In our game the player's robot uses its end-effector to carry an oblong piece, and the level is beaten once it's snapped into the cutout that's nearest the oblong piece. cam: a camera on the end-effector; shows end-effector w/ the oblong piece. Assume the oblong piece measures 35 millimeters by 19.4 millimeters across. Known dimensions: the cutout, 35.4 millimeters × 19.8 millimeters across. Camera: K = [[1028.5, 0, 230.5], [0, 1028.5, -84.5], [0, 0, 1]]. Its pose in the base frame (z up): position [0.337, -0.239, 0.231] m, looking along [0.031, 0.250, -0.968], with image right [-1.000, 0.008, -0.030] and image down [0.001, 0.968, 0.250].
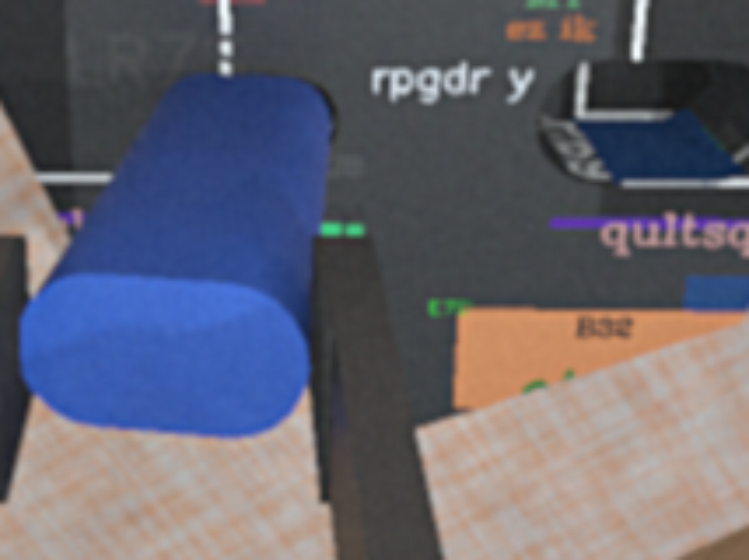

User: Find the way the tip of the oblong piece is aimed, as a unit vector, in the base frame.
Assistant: [-0.09, 0.13, -0.99]

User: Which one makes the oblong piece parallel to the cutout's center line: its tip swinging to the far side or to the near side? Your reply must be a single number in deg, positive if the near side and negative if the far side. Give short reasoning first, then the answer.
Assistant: If it were straight, the oblong piece would be seen about 26° from end-on
It's seen about 19° from end-on
Its tail end leans 26 - 19 = 7° to the near side, so its tip points to the far side
Answer: 7

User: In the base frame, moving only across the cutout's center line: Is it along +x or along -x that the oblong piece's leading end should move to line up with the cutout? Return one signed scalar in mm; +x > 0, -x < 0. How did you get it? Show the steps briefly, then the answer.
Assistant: Move right ≈ 1.9 mm, along [-1.00, 0.03, 0.00]
Move to the far side ≈ 2.5 mm, along [0.03, 1.00, 0.00]
x: 1.9 × -1.0 + 2.5 × 0.03 = -1.8 mm
Answer: -1.8

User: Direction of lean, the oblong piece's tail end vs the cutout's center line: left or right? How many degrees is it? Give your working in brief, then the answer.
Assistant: Tip at (243, 122)
50 mm back along its center line: (206, 226)
If it were straight, that would be at (237, 266)
The difference has a component of 31.9 px left
At about 6.52 px/mm, that's 31.9 / 6.52 = 4.9 mm
Its tail end leans asin(4.9 / 50) = 6° that way, so its tip points right
Answer: 6 degrees left

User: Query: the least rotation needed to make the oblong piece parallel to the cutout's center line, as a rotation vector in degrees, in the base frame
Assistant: [-7, -5, 0]

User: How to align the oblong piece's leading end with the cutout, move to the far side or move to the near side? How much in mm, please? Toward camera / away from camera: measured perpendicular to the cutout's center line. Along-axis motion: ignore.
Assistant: 2.5 mm to the far side
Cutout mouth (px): (252, 120)
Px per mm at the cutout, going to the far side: 4.4
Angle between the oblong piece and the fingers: 12 degrees
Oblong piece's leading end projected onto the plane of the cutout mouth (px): (243, 109)
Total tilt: 9 degrees
